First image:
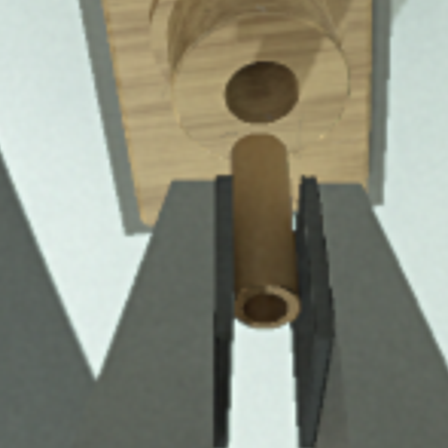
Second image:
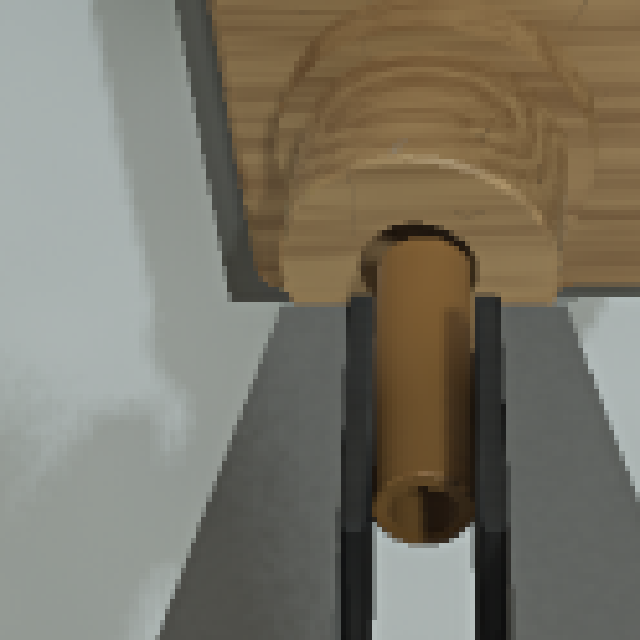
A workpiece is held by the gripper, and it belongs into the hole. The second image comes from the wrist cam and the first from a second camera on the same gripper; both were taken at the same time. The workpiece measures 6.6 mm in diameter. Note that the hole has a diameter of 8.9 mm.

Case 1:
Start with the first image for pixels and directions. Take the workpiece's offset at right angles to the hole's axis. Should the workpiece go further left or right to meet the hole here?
right
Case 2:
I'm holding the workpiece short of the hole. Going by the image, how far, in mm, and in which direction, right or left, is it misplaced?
1.8 mm, left
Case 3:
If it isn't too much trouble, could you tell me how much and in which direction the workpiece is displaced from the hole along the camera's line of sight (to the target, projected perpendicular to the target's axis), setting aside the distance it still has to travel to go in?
4.4 mm away from the camera
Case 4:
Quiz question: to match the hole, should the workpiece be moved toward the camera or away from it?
Toward it
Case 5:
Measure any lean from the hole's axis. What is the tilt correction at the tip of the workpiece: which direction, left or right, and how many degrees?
Left, 5°
